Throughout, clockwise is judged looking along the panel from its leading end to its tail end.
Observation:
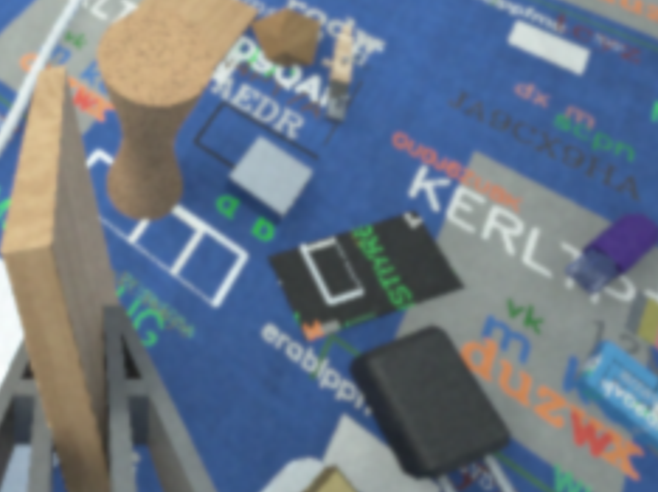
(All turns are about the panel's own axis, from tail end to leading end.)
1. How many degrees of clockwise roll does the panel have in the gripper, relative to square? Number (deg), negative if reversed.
12
